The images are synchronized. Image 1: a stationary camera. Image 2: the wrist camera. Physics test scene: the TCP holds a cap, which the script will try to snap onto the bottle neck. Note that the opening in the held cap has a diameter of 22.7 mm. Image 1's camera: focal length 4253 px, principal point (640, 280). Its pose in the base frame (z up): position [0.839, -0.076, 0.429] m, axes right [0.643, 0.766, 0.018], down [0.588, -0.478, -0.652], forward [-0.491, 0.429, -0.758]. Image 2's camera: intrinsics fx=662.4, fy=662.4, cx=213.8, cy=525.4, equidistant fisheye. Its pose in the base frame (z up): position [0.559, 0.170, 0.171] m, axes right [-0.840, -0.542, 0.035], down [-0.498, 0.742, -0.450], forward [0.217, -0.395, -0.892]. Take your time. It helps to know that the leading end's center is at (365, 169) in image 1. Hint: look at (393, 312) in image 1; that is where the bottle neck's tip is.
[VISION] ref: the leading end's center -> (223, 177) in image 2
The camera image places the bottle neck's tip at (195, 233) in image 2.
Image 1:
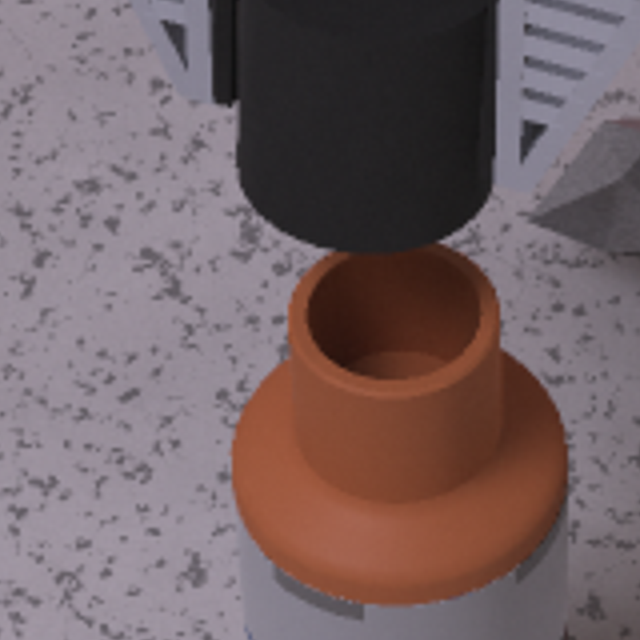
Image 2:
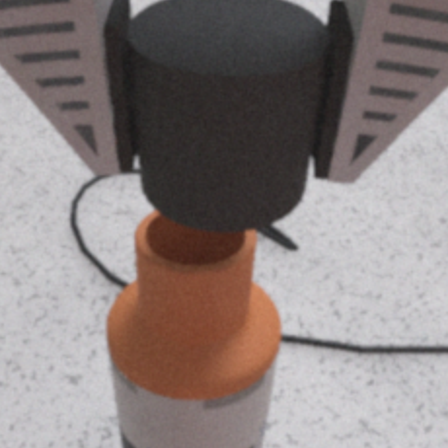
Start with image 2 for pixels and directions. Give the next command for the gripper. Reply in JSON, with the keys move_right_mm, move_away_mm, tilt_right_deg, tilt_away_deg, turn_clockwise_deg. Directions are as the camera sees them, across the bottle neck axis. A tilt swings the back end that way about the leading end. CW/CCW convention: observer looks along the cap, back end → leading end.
{"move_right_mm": -4.3, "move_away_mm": 4.7, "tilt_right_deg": 1, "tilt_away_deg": 7, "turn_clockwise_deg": 0}

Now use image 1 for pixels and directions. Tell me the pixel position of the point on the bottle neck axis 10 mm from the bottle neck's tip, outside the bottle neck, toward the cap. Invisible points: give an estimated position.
(391, 248)

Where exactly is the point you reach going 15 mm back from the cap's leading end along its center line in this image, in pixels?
(370, 54)

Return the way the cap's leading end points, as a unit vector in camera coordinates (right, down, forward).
[-0.07, 0.73, 0.68]

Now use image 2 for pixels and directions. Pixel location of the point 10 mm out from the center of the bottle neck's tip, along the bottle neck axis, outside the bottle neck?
(196, 188)

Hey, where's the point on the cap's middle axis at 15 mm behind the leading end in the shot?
(226, 101)

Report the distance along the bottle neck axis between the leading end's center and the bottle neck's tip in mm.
15.4 mm

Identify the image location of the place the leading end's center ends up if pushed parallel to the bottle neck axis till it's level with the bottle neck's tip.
(219, 250)

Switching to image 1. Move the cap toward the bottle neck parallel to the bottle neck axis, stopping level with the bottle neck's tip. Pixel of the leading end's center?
(370, 269)
